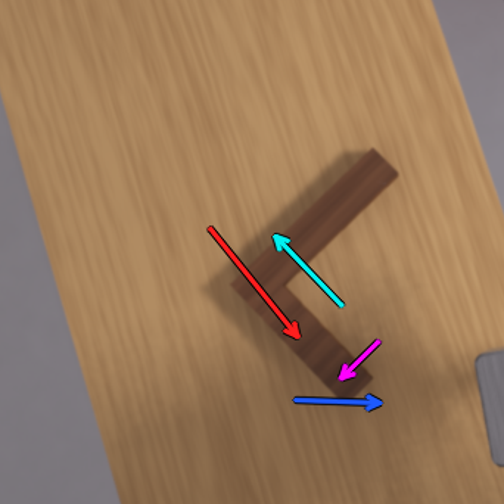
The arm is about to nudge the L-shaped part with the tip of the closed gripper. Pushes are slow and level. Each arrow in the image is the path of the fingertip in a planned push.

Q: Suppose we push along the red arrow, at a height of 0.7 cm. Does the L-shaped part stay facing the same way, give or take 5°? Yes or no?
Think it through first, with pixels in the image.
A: The push goes from (210, 228) to (297, 336).
In the image, it goes mostly down.
The center of mass is at (315, 274).
The push's line passes left of the center of mass.
Pushing down, left of the center of mass, turns it counterclockwise.
Answer: No
